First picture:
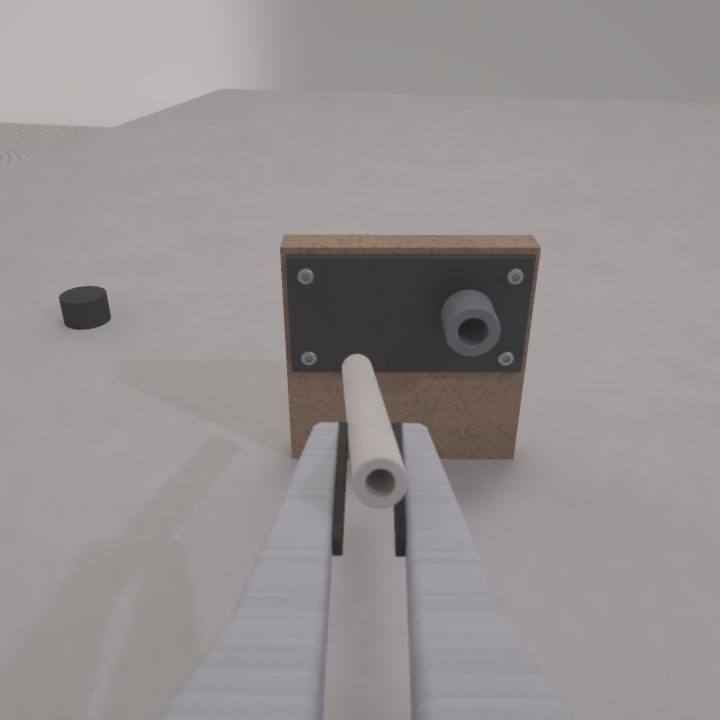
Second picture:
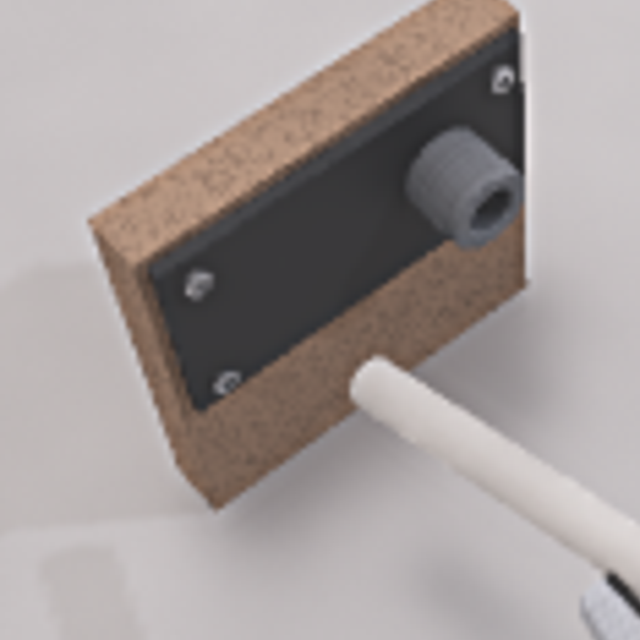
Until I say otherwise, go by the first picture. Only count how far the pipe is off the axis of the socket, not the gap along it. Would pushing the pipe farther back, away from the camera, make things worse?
Yes

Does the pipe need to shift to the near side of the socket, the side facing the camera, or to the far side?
near

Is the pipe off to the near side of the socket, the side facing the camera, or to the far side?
far

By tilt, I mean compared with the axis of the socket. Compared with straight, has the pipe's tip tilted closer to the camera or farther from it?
Farther from the camera.

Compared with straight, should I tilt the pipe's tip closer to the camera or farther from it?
Closer to the camera.

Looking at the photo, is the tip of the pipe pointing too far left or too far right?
It's pointing too far left.

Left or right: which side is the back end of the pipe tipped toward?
Right

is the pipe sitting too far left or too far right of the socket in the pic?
too far left

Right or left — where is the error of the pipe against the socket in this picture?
Left
